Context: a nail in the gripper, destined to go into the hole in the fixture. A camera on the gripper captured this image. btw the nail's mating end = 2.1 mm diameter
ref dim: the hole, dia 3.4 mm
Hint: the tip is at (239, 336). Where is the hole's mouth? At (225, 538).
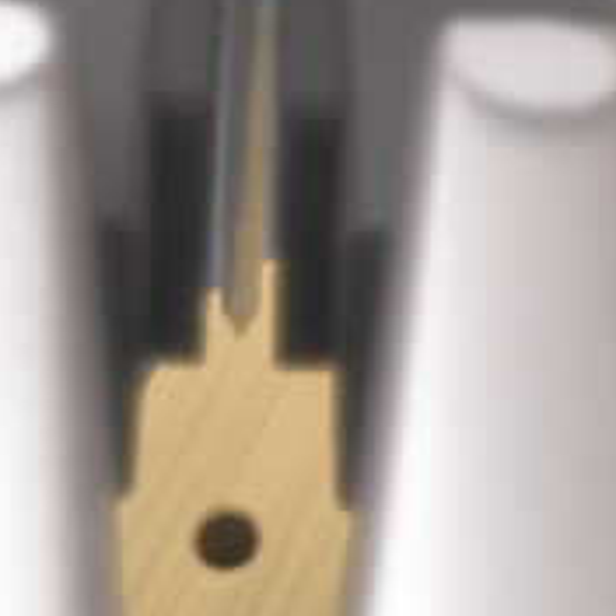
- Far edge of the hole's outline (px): (218, 510)
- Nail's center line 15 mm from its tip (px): (245, 168)
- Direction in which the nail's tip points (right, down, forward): [0.02, 0.67, 0.74]
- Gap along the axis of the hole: 15.1 mm
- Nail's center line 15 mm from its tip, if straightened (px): (200, 175)
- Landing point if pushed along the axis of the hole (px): (272, 471)
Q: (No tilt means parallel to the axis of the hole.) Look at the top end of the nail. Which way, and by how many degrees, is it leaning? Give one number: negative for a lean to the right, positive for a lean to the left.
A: -8°
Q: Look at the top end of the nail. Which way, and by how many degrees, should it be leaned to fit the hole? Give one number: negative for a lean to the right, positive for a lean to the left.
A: +8°
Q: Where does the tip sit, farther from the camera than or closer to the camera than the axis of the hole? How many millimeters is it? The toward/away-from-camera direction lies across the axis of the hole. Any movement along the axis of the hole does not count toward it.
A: 3.2 mm farther
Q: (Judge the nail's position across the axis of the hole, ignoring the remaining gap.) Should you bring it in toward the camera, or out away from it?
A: In toward the camera
